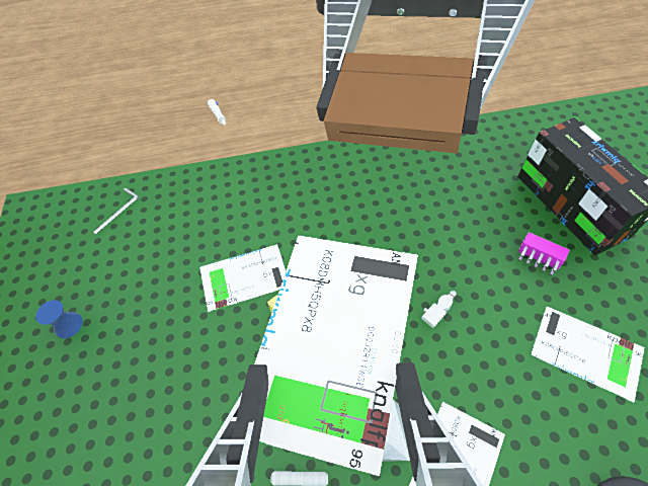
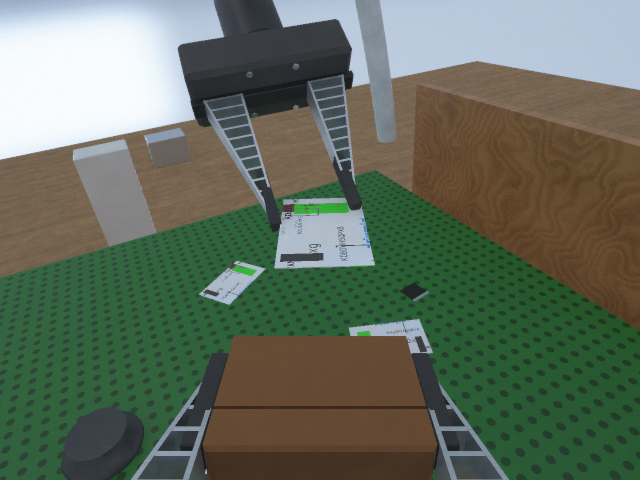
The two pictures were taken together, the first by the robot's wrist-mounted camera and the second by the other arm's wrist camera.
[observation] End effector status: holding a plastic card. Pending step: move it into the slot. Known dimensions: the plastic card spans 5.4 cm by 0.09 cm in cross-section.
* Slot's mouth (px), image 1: [390, 137]
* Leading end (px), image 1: [356, 245]
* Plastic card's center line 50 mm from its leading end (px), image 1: [328, 354]
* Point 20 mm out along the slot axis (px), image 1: [382, 169]
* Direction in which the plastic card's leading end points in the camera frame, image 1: [0.25, -0.84, 0.48]
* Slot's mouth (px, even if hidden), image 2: [319, 351]
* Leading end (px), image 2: [324, 267]
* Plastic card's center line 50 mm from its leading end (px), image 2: [322, 222]
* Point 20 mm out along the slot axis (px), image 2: [319, 321]
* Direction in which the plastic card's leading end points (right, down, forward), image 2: [0.02, 0.51, -0.86]
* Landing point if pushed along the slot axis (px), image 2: [326, 344]
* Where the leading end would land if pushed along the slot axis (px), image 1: [384, 132]
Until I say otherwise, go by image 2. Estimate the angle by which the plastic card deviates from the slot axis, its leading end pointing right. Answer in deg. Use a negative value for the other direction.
1
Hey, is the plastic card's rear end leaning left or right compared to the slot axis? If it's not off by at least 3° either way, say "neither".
neither
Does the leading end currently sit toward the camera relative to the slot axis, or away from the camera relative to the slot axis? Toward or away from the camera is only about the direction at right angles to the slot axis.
Toward
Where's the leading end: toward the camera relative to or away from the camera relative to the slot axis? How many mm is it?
Toward, 3 mm
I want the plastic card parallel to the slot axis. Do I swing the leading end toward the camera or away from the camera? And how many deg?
Toward, 5°
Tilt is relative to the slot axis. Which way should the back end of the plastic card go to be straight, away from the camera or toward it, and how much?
Away from the camera, 5 degrees.
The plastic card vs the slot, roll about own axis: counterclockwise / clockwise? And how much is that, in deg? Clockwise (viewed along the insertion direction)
Clockwise, 1°
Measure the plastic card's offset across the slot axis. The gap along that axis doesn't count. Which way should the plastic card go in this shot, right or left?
It should go left.
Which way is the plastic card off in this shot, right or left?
It's off to the right.
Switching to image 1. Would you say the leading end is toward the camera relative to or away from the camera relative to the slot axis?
Toward
